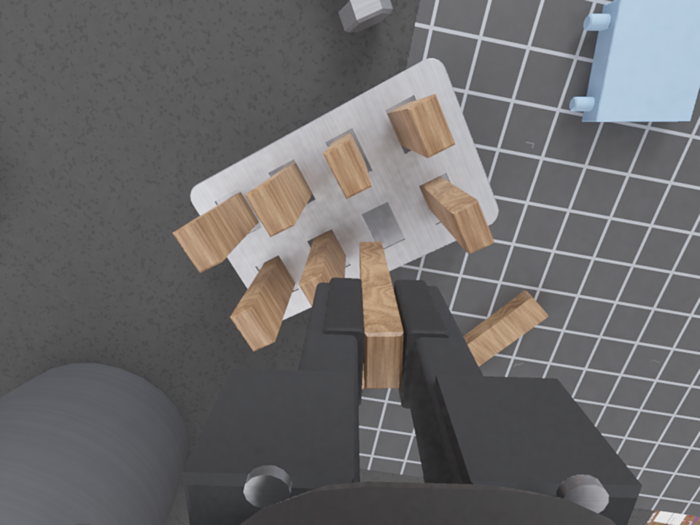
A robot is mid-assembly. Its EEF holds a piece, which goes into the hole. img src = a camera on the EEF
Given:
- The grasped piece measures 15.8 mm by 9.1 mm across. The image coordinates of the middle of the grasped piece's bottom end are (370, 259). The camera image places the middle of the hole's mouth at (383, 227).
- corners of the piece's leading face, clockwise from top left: (361, 242), (379, 242), (379, 275), (361, 275)
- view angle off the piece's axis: 20°
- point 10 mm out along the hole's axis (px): (385, 233)
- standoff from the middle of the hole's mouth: 18.1 mm
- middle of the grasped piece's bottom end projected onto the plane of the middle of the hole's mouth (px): (368, 246)
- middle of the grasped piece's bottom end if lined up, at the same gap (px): (387, 238)
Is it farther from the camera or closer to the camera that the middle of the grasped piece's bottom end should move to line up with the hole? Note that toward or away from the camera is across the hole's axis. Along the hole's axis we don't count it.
closer
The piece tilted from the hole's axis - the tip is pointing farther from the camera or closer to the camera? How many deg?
0°
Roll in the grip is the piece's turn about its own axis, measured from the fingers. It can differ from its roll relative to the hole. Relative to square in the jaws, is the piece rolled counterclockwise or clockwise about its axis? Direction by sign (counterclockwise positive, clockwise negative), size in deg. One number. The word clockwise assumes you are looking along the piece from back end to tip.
+3
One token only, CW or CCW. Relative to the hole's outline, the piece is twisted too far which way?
CW
